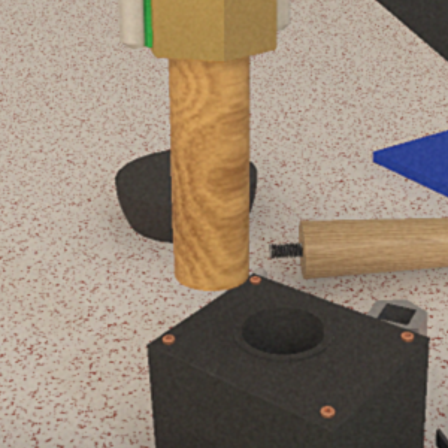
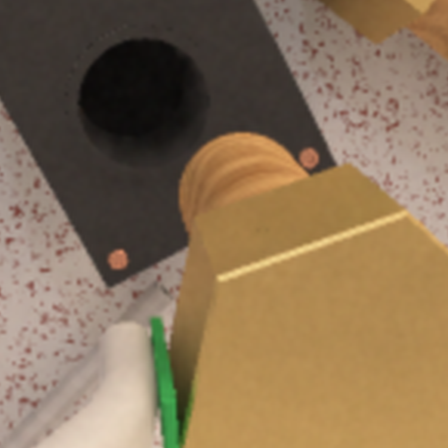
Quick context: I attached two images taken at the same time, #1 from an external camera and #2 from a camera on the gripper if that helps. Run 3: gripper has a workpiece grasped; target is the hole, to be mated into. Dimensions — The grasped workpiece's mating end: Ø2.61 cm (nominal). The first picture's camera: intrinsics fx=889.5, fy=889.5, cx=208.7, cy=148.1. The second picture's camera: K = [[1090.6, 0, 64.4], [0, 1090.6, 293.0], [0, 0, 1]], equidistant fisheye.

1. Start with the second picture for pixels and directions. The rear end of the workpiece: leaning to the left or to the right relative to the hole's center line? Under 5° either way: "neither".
neither
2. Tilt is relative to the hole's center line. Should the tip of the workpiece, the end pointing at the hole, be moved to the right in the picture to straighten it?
No
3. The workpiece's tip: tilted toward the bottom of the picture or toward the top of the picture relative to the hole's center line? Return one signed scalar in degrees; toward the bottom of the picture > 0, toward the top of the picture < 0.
-1
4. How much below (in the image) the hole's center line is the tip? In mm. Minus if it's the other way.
17
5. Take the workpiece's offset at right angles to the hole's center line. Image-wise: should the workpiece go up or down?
Up
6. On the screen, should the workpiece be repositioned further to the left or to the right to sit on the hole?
It should be repositioned further to the left.
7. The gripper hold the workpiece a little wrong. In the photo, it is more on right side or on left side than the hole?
Right side
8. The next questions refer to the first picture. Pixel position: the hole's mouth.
(283, 329)
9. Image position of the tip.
(211, 272)
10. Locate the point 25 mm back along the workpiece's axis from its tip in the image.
(210, 206)
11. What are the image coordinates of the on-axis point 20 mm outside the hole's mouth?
(282, 279)
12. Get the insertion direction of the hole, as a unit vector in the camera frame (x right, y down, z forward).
[0.04, 0.93, 0.37]
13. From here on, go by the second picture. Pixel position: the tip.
(241, 194)
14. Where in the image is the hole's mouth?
(144, 103)
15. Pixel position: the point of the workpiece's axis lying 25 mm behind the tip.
(258, 222)
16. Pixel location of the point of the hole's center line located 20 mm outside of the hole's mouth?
(151, 114)
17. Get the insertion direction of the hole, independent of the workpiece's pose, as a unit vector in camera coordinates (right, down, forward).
[-0.01, -0.29, 0.96]
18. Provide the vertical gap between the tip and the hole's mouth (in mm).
19
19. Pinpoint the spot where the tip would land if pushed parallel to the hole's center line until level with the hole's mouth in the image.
(227, 178)
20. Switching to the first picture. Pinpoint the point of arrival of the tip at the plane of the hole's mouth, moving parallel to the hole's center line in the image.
(214, 318)
